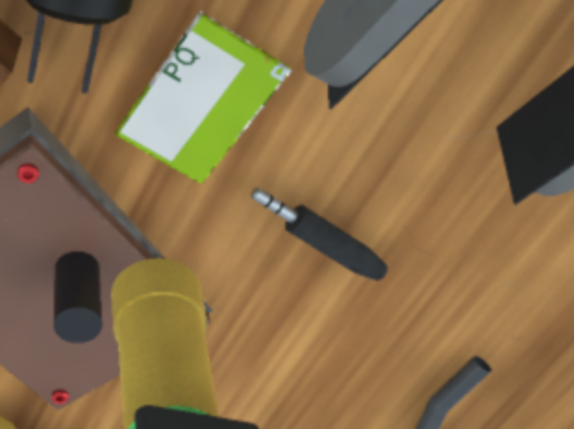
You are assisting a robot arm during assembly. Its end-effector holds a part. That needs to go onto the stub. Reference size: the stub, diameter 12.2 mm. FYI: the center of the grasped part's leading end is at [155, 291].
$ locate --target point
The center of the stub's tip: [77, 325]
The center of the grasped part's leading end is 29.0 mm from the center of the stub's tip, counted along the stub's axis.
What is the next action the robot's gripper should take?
Move the part 17.6 mm to the left and 35.2 mm away from the viewer. Then slide it straight on.
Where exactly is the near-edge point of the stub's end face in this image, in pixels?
[76, 307]
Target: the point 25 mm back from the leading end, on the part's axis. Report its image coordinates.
[167, 386]
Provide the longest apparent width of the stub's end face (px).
49 px
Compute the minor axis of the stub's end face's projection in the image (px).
36 px
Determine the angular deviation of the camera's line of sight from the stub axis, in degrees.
43 degrees
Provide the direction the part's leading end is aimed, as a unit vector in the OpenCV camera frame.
[-0.03, -0.61, 0.79]
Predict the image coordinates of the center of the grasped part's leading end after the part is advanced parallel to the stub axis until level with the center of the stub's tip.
[145, 206]
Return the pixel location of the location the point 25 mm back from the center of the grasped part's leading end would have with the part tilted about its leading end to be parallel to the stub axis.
[167, 385]
